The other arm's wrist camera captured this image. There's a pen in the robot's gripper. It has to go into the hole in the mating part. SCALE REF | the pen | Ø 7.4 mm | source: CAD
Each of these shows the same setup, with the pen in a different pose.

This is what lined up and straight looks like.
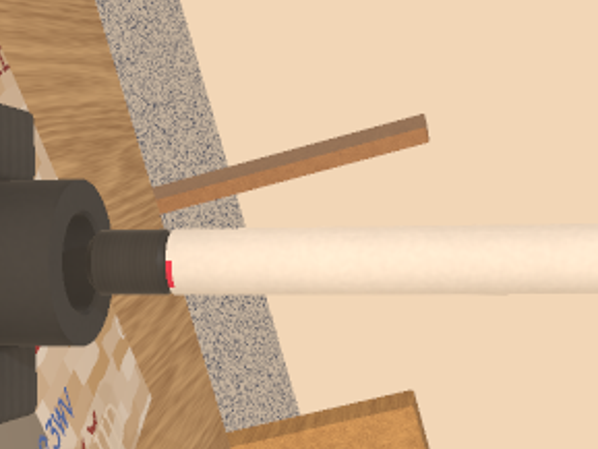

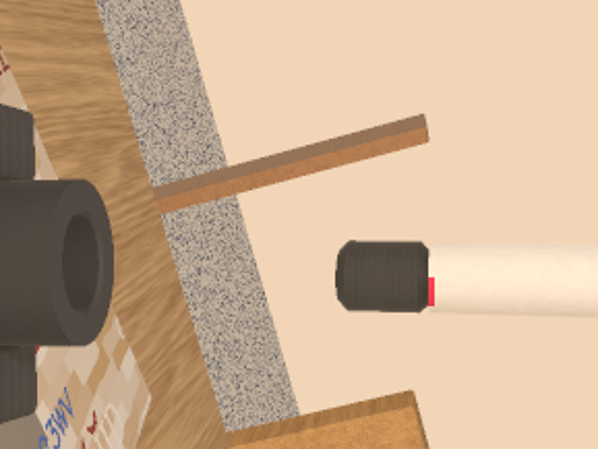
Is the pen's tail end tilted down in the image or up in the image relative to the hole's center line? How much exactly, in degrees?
Down, 2 degrees
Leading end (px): [339, 275]
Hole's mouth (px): [84, 262]

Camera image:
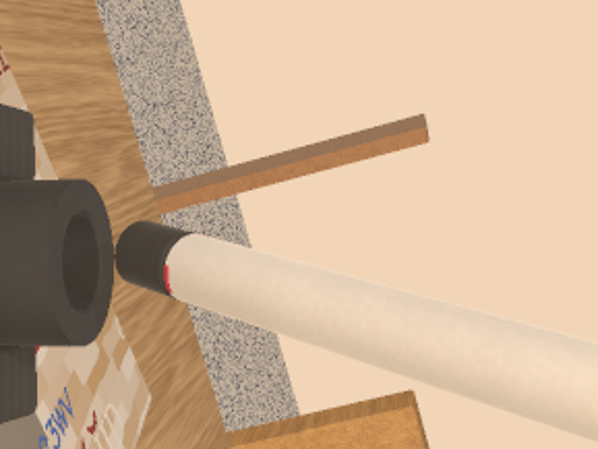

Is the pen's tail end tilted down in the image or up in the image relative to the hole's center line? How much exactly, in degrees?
Down, 12 degrees
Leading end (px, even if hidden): [135, 250]
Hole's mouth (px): [84, 262]

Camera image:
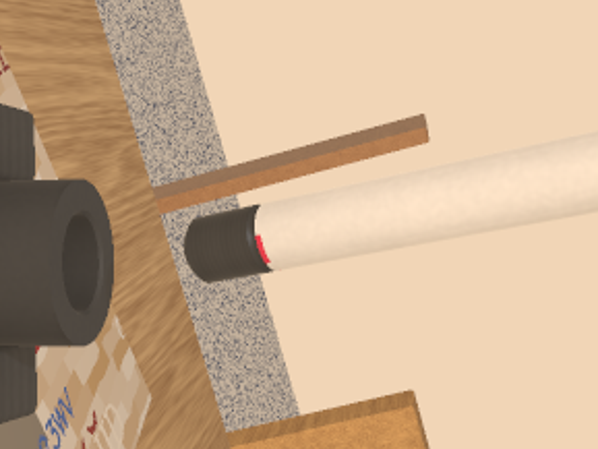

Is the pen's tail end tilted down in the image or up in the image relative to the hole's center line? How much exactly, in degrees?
Up, 9 degrees
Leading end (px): [197, 251]
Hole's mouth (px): [84, 262]

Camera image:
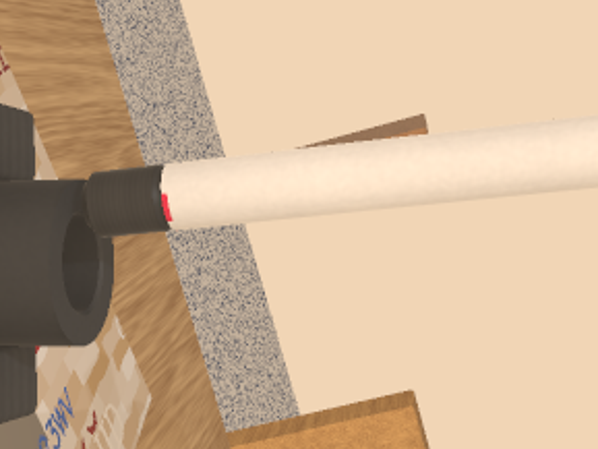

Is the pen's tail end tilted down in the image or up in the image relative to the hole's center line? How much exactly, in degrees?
Up, 5 degrees
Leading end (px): [91, 205]
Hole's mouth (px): [84, 262]

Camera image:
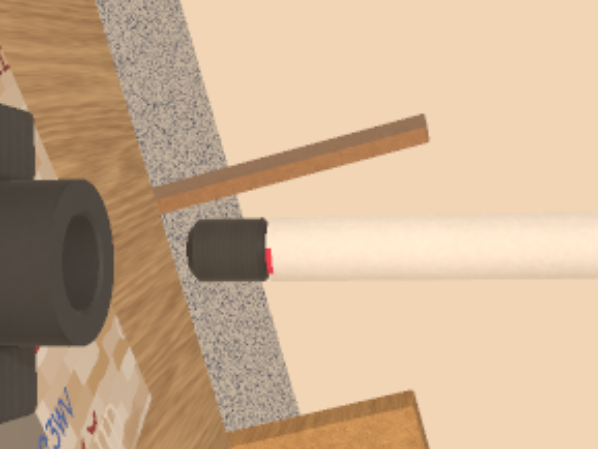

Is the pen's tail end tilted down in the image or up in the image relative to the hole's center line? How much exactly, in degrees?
0 degrees
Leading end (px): [193, 250]
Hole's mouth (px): [84, 262]
